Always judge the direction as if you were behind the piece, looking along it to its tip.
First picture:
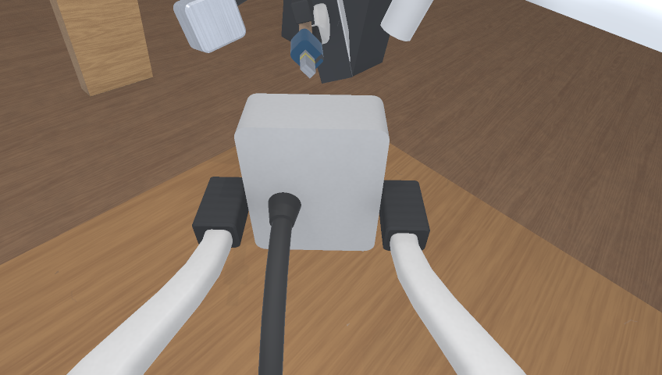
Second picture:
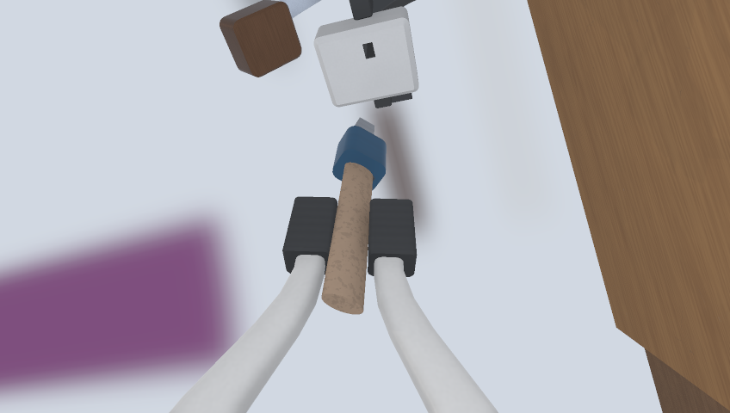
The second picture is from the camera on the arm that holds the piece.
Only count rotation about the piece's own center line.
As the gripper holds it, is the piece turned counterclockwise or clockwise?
Clockwise
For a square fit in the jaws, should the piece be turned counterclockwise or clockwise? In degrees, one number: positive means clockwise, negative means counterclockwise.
-30
